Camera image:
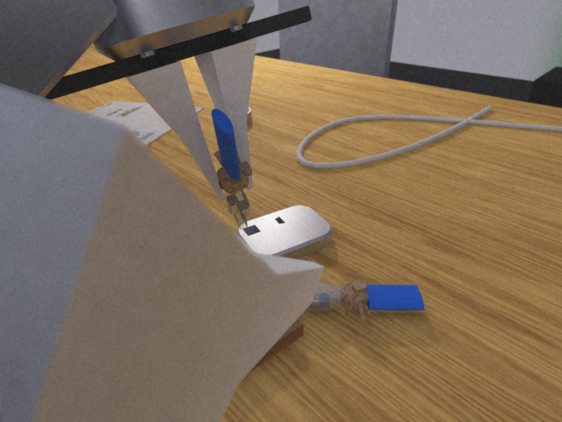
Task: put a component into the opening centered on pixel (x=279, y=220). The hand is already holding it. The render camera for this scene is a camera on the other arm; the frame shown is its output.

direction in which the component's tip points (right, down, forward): [0.02, 0.59, 0.81]
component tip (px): (241,224)
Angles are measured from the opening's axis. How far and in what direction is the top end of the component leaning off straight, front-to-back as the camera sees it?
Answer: 20° toward the camera
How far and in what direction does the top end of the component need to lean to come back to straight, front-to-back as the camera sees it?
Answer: 20° away from the camera
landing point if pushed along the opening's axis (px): (245,257)
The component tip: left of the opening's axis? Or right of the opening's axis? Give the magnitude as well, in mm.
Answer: 23 mm left
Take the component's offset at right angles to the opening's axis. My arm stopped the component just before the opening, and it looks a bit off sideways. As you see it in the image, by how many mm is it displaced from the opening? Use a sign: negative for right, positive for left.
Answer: +23 mm
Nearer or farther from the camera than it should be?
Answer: nearer
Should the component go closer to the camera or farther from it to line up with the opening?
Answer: Farther
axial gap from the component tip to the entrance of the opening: 24 mm
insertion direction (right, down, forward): [0.03, 0.83, 0.55]
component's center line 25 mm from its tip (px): (236,196)
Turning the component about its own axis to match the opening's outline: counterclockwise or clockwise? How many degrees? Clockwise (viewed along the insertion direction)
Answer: Unclear from this view: probably between 15° clockwise and 16° counterclockwise. A closer look or another angle would help.
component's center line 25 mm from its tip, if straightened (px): (237,185)
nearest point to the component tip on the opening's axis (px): (278,190)
